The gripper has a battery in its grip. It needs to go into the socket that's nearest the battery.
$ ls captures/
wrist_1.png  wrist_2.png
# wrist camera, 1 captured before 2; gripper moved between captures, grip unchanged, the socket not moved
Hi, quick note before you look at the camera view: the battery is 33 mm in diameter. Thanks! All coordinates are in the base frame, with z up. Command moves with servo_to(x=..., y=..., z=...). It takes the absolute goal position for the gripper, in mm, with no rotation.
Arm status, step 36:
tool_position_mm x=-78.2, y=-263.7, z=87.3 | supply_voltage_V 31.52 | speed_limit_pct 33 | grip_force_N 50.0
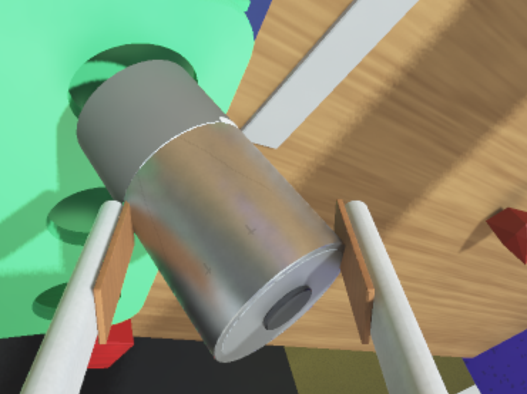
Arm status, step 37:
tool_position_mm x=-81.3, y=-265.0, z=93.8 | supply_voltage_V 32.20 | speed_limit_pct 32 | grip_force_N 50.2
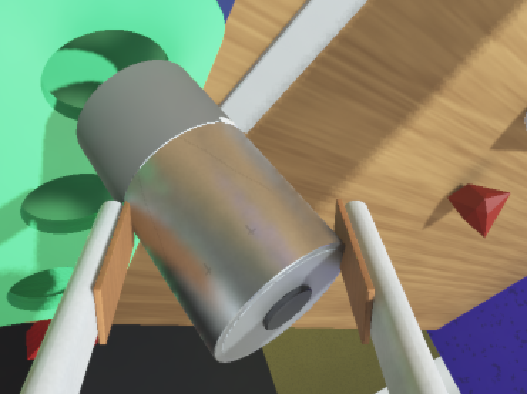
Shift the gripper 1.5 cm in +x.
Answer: servo_to(x=-66.3, y=-265.0, z=93.8)

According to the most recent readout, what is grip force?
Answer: 50.2 N
